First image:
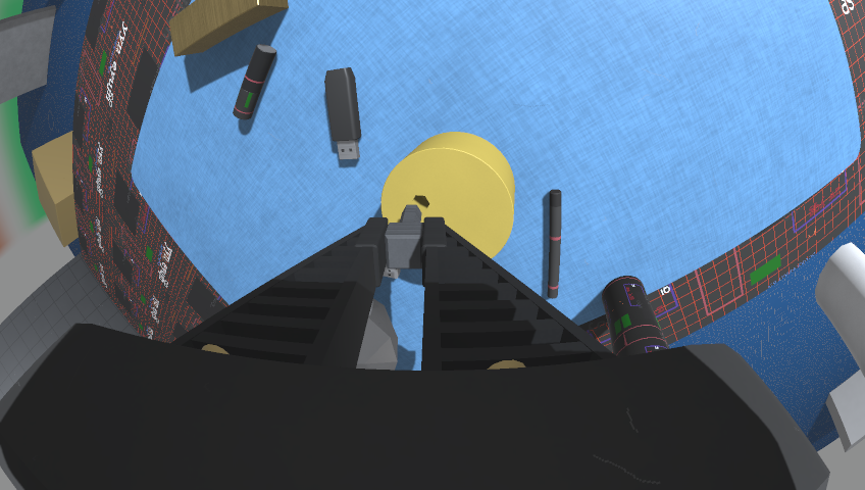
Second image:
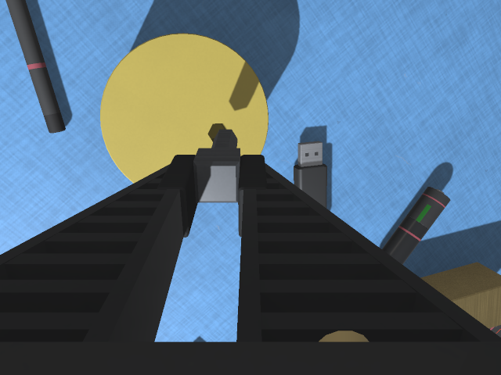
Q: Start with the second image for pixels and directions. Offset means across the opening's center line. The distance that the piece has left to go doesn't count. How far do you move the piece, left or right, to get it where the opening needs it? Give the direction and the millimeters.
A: 0.8 mm left

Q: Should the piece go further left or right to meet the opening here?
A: left

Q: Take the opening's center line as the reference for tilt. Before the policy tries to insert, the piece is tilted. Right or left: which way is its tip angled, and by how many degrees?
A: Right, 14 degrees

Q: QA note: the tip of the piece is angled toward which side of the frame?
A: Right

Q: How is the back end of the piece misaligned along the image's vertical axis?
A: Tilted down

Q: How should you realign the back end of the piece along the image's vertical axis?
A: Tilt it up

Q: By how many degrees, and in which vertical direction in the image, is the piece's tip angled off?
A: 8° up
